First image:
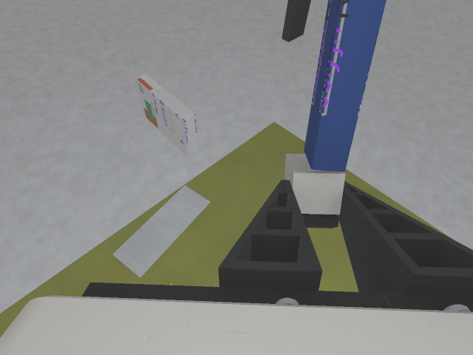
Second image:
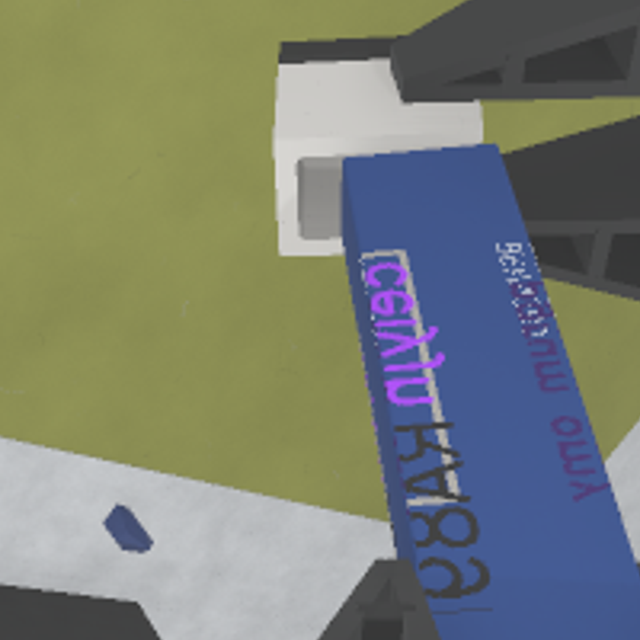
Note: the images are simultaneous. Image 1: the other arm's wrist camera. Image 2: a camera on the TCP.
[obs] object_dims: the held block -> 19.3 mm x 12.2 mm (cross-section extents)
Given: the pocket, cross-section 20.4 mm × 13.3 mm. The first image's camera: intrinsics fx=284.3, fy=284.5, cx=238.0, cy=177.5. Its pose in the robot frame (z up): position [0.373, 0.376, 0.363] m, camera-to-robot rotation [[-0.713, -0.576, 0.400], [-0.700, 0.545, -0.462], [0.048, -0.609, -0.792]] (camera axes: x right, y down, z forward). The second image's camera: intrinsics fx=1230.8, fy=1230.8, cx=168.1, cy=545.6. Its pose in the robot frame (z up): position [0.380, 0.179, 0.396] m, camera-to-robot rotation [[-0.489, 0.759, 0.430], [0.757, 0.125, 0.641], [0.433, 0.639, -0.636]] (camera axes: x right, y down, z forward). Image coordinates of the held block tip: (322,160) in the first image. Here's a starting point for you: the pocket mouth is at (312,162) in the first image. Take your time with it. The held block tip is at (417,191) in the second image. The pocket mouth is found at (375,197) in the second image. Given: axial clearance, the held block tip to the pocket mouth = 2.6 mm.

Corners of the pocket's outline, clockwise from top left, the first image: (293,155), (323,155), (335,171), (300,170)
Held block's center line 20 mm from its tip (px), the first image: (333,108)
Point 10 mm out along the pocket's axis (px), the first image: (315,138)
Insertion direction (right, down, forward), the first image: [0.00, 0.94, 0.35]
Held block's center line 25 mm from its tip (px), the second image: (448,317)
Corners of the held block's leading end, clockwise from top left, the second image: (341,156), (498,141), (488,224), (340,238)
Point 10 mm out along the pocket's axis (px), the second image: (376,247)
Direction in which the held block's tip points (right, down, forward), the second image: [-0.01, -0.76, 0.64]
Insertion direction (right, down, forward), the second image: [0.09, -0.80, 0.59]
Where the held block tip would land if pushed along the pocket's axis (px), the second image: (416,178)
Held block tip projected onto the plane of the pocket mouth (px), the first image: (322,166)
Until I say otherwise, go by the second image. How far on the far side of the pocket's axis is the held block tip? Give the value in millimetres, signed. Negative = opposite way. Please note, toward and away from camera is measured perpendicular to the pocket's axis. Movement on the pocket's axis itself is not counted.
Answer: -2.4
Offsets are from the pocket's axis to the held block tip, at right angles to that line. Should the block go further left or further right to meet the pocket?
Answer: left
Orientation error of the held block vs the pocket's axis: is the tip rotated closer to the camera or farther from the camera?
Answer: Farther
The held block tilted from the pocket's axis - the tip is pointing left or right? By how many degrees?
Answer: 6 degrees left
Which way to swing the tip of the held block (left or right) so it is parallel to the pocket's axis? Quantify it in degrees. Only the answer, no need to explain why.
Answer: 6 degrees right
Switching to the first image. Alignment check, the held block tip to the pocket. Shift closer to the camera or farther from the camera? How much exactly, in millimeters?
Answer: 4.4 mm farther
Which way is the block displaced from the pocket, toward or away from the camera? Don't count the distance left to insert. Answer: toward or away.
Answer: toward
